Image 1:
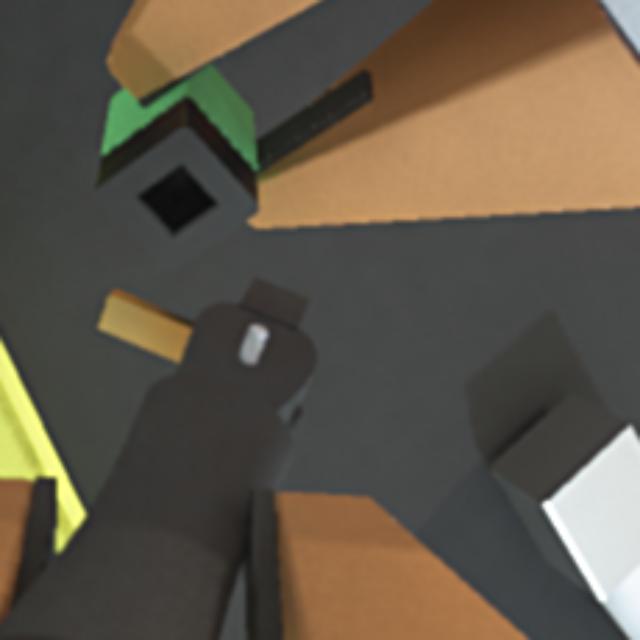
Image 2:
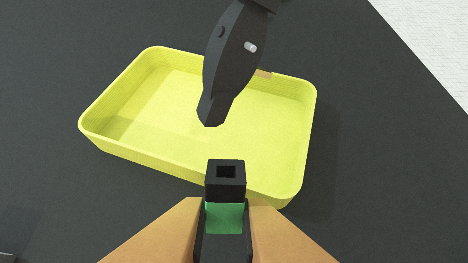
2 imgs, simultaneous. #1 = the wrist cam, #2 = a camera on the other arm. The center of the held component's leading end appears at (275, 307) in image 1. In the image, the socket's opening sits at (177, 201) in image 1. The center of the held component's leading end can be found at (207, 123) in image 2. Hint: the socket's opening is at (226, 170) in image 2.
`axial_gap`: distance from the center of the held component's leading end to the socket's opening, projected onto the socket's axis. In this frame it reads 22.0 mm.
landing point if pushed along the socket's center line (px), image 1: (266, 191)
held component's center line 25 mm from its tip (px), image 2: (247, 18)
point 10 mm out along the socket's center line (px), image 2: (226, 145)

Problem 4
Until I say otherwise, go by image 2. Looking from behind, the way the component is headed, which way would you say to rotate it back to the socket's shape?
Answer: Clockwise.

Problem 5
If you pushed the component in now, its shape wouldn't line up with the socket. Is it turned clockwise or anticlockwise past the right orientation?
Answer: It's turned anticlockwise past it.
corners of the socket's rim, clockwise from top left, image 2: (217, 164), (234, 165), (235, 177), (216, 176)
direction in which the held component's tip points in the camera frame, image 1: [0.21, -0.14, 0.97]
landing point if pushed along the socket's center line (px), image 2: (208, 188)

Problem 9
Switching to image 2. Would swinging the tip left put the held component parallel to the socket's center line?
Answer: no

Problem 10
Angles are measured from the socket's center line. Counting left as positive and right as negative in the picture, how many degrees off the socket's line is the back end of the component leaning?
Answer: -19.3°
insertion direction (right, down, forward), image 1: [0.01, -0.40, 0.91]

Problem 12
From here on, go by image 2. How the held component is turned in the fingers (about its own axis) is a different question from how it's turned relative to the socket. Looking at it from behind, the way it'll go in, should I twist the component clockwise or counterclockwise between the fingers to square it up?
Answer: counterclockwise

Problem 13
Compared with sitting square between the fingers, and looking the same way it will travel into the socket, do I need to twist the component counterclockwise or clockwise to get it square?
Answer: counterclockwise
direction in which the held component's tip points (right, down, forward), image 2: [-0.37, 0.81, 0.45]
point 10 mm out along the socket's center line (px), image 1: (174, 250)

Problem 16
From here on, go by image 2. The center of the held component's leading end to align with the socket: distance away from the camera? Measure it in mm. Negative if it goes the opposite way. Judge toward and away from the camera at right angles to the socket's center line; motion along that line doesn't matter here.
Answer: 8

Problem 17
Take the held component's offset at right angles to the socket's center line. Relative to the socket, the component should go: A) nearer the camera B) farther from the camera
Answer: B

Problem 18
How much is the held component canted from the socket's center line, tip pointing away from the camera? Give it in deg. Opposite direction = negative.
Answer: 1.8

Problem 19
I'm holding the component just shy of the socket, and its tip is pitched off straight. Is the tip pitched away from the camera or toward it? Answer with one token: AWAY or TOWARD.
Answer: AWAY

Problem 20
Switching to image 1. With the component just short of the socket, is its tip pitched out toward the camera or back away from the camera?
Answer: Back away from the camera

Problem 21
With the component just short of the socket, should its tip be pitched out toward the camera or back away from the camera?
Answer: Out toward the camera

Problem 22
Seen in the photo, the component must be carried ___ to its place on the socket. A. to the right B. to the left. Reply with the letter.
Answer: B
